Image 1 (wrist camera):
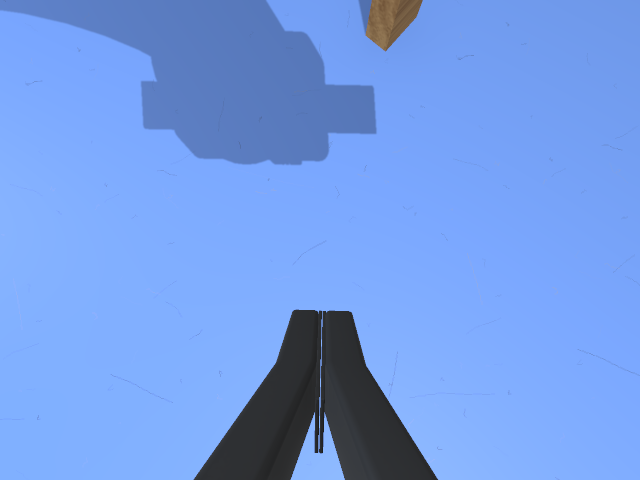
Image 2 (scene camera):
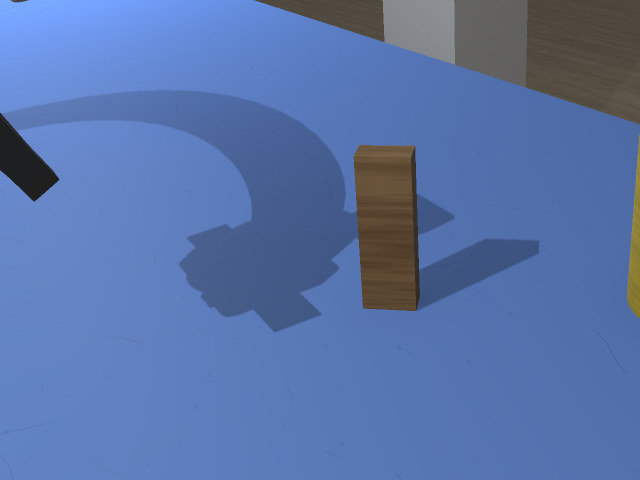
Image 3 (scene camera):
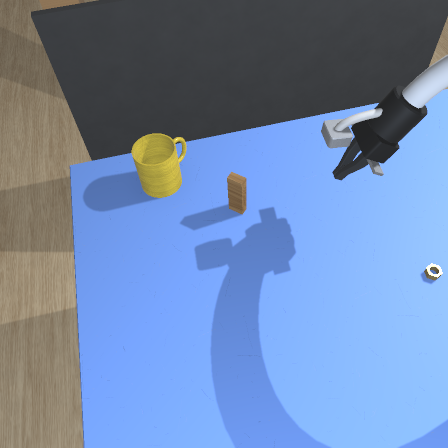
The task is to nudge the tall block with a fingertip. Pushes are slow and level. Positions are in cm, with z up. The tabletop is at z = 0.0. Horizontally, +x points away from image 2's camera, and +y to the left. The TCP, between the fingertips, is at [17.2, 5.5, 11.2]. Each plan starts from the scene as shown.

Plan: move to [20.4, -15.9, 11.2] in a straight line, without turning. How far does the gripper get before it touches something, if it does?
All the way

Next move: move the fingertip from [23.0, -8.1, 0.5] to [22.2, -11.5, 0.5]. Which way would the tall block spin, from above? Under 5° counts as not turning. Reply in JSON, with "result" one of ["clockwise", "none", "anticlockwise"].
{"result": "none"}

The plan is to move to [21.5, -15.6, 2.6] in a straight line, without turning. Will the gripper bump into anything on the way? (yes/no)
yes
